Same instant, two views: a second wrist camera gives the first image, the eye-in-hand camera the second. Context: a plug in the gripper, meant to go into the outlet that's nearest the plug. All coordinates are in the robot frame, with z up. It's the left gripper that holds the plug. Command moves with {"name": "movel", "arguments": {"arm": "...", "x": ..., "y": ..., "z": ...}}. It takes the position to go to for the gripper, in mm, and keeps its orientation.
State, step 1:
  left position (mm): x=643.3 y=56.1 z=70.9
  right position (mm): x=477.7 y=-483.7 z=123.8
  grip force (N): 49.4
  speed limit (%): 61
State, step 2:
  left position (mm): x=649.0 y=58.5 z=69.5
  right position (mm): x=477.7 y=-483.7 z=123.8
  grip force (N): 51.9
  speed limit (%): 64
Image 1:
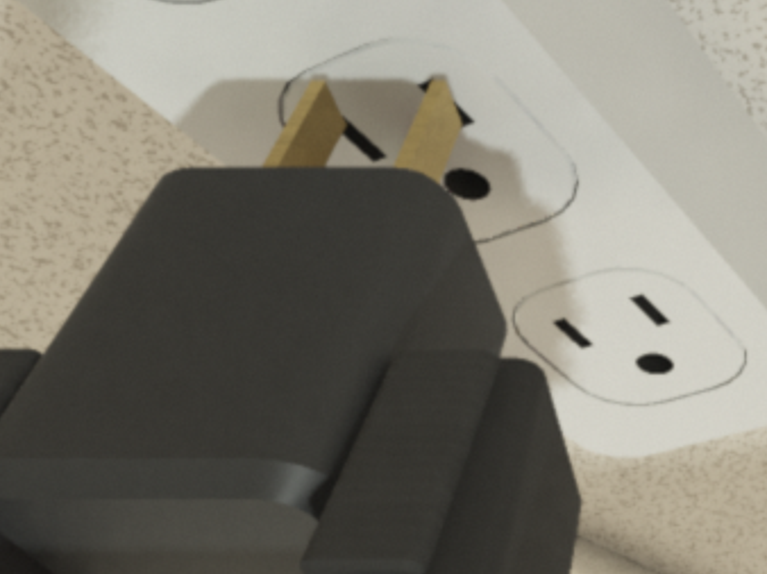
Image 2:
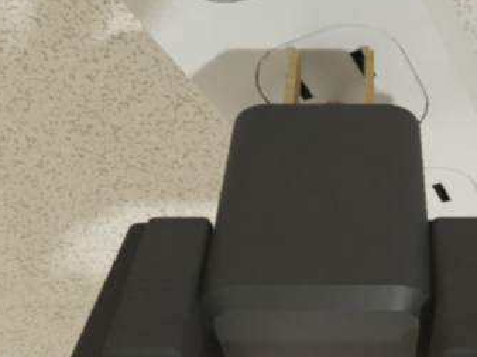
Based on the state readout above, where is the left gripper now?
x=649.0 y=58.5 z=69.5
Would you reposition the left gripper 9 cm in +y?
{"name": "movel", "arguments": {"arm": "left", "x": 649.0, "y": 148.5, "z": 69.5}}
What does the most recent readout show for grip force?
51.9 N
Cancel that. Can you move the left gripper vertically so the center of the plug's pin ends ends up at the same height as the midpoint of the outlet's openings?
{"name": "movel", "arguments": {"arm": "left", "x": 649.0, "y": 58.5, "z": 68.1}}
